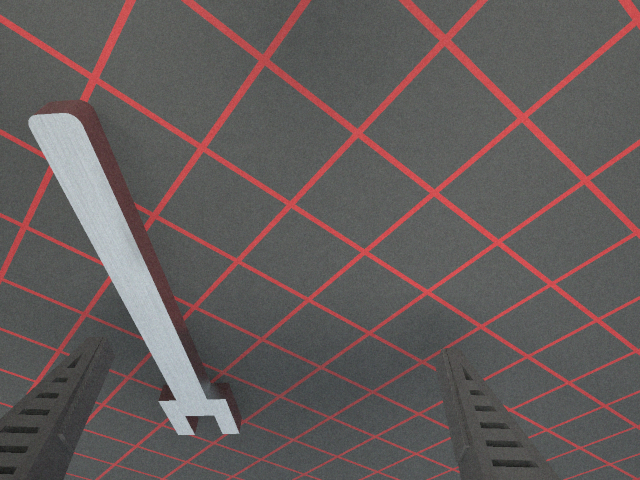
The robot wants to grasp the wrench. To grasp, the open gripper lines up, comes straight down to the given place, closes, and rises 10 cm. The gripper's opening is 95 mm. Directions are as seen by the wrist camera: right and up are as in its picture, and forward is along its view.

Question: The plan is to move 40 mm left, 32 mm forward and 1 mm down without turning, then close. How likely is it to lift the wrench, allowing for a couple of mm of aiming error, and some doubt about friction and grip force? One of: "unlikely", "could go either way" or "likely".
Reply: could go either way

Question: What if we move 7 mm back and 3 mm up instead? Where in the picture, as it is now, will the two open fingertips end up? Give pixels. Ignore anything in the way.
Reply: (99, 341) and (445, 352)
